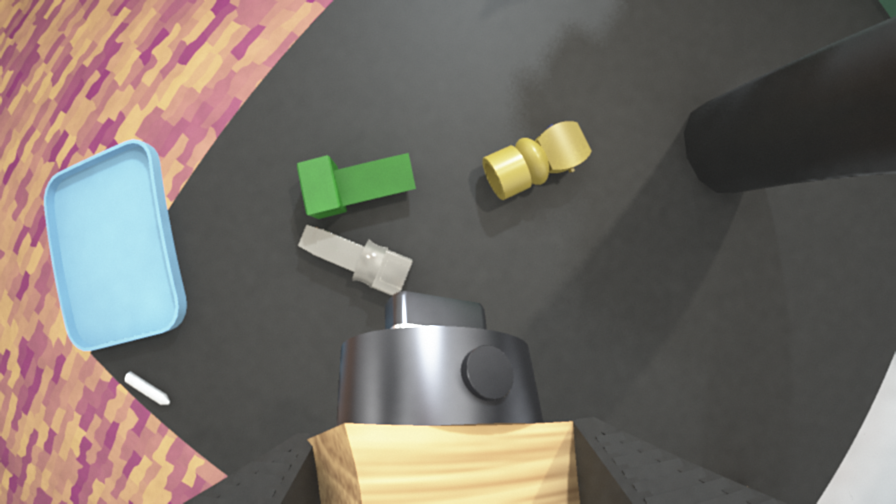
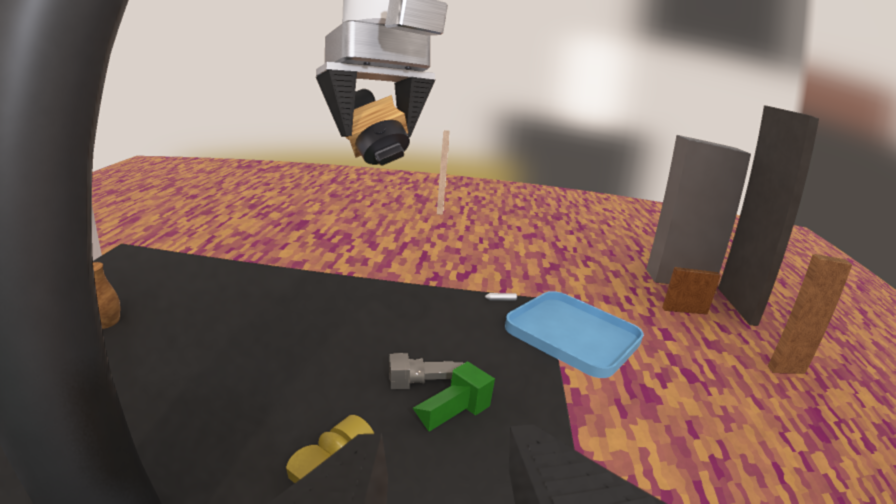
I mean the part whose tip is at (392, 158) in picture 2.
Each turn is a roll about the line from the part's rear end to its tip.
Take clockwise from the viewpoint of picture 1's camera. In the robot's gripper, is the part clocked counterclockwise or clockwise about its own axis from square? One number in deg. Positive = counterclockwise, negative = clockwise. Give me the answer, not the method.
-30

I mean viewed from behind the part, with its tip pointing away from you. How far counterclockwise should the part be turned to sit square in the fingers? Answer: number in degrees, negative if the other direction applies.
+30
